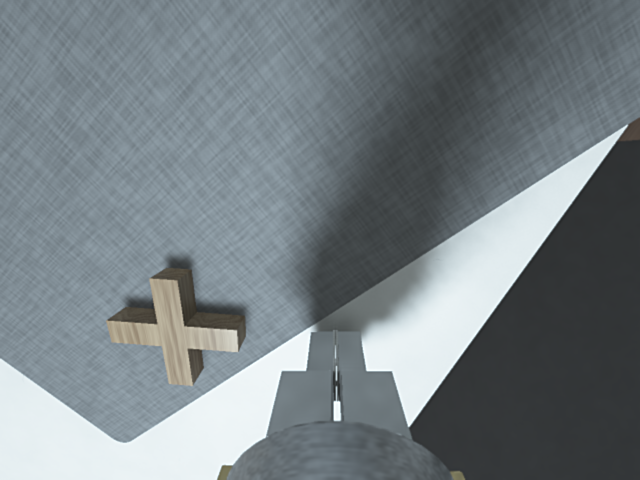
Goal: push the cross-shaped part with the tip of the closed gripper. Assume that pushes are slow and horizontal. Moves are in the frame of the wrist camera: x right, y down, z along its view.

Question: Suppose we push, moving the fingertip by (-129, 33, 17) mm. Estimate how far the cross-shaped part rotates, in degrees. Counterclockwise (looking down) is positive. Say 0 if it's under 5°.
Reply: -42

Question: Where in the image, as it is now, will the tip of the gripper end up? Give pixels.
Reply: (149, 379)

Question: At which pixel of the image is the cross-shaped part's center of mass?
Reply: (179, 328)

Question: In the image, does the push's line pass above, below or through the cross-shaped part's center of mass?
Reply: Below it

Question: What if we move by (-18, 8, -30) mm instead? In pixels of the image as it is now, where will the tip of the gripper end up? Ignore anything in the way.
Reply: (303, 384)
